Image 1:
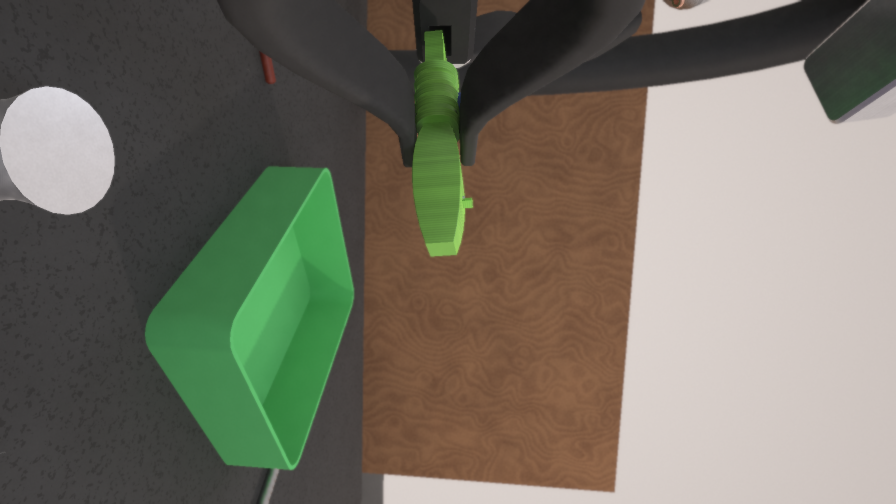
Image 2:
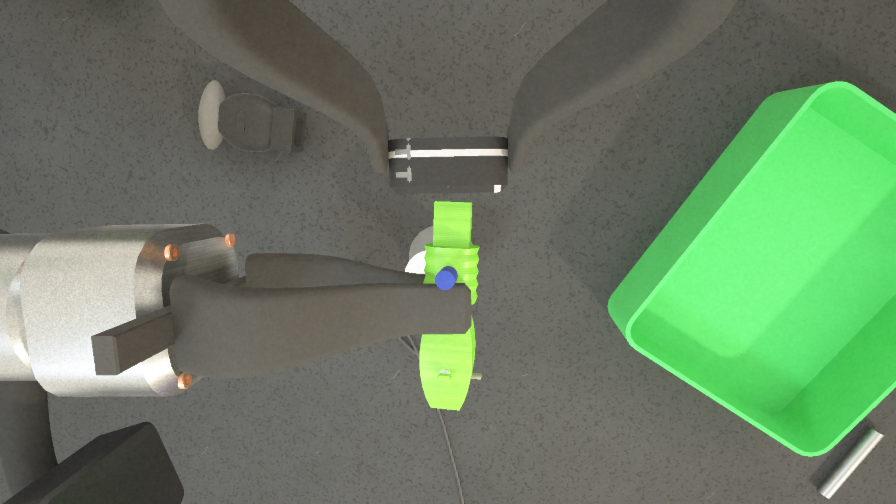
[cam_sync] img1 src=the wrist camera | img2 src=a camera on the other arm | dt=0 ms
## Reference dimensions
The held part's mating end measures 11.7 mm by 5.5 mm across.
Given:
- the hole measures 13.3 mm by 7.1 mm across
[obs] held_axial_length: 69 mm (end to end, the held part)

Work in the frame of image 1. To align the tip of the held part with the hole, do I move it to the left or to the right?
Right
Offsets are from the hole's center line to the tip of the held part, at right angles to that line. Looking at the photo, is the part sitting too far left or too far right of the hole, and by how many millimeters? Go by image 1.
Too far left, 1.5 mm
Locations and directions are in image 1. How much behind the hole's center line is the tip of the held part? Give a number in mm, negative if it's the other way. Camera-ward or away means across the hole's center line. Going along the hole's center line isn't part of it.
-1.8
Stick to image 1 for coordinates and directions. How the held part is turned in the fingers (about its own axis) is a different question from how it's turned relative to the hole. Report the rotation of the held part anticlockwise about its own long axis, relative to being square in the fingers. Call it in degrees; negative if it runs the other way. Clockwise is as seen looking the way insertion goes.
6
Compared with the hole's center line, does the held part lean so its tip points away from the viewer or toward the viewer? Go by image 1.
Away
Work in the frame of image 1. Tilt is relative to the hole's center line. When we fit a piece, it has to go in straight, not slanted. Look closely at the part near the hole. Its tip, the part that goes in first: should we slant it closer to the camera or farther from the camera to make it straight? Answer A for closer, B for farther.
A
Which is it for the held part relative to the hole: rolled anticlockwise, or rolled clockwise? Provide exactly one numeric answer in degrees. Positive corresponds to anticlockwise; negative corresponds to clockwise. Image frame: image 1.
6
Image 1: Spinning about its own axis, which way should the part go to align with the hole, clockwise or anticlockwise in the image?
It should go clockwise.
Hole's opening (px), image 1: (440, 41)
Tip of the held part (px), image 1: (435, 44)
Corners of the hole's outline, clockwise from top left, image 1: (428, 25), (451, 25), (451, 56), (430, 56)
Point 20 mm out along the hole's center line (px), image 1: (442, 94)
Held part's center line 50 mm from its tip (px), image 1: (439, 185)
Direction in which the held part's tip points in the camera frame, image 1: [-0.03, -0.94, 0.35]
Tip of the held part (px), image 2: (453, 201)
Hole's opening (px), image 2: (459, 192)
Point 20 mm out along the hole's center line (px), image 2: (459, 255)
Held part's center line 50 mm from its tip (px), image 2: (448, 350)
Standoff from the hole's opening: 2.8 mm
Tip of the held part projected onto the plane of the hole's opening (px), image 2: (453, 192)
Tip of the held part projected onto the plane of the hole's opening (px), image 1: (435, 37)
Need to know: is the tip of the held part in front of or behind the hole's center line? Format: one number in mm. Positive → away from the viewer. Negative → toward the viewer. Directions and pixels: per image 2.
1.5
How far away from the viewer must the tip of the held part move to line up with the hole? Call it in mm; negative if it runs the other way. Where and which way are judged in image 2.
-1.5
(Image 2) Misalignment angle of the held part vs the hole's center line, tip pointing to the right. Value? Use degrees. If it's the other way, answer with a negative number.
3
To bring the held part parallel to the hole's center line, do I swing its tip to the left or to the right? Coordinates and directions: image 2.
Left
